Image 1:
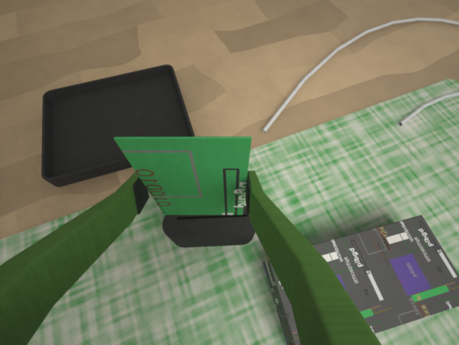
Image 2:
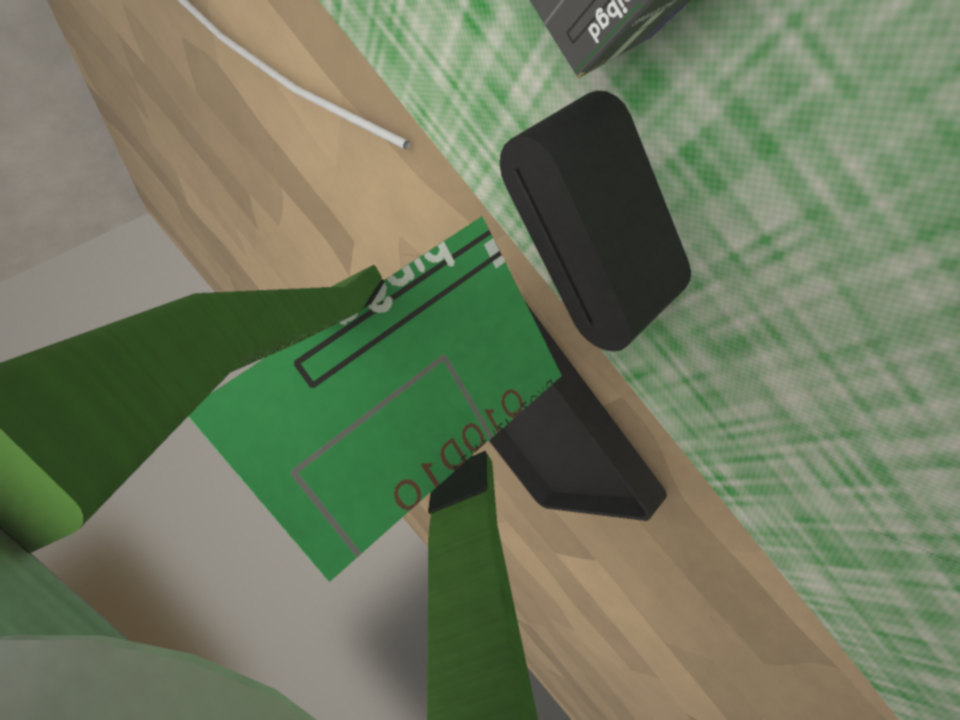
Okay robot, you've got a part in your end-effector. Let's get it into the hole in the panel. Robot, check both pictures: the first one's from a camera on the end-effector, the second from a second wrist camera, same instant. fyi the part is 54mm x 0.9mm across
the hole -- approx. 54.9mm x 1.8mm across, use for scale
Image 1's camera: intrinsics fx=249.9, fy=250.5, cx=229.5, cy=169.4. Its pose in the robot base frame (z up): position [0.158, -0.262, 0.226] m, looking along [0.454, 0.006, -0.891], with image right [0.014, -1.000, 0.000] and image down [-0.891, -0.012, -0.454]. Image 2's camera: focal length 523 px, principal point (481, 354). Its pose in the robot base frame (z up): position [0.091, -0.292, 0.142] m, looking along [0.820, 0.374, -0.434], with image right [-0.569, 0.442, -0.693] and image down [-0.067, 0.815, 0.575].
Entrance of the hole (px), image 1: (212, 216)
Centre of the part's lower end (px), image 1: (203, 214)
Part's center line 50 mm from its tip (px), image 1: (194, 180)
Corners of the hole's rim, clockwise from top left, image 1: (177, 217), (246, 214), (246, 216), (177, 219)
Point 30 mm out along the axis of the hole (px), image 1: (209, 203)
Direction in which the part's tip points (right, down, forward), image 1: [0.00, 0.50, 0.86]
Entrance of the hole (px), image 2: (555, 251)
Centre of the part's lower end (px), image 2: (524, 300)
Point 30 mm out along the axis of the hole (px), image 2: (490, 302)
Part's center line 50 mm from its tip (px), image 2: (387, 406)
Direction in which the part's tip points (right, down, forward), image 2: [0.72, -0.57, 0.39]
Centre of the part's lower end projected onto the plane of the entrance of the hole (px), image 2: (572, 262)
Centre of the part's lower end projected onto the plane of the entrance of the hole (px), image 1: (206, 223)
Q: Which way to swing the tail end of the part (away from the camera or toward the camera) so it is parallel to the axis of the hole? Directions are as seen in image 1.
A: Toward
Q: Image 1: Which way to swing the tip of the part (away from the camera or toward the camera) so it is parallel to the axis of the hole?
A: Away
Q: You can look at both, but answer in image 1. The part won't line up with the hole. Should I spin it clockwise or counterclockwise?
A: Spin it 3° counterclockwise.
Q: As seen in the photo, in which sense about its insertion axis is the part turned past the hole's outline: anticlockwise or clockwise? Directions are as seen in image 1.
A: clockwise
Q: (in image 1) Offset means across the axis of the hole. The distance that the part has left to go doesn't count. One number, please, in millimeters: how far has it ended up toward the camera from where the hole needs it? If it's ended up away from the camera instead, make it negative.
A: +3.6 mm
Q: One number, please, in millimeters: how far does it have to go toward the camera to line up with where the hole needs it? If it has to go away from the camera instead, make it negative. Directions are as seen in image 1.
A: -3.6 mm
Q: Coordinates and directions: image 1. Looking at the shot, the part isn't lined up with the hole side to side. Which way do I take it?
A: Right
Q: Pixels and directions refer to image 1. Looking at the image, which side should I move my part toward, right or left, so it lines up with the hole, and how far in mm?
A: Right, 5.6 mm
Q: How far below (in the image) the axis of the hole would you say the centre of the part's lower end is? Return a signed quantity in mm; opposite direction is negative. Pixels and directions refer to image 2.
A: +5.8
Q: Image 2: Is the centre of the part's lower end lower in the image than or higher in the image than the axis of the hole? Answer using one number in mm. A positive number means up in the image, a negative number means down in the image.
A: -5.8
